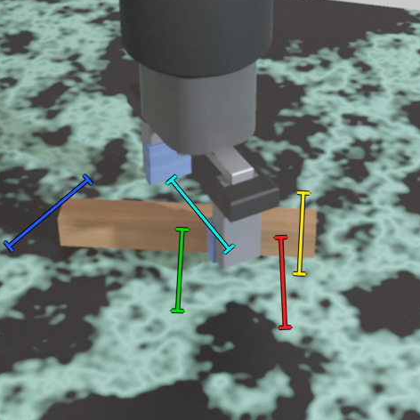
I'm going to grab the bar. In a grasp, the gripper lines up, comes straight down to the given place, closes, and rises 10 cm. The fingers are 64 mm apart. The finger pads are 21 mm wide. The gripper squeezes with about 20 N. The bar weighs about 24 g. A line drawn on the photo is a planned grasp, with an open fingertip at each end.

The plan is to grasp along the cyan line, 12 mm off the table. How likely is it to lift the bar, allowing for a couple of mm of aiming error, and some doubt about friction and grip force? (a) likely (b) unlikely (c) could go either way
a
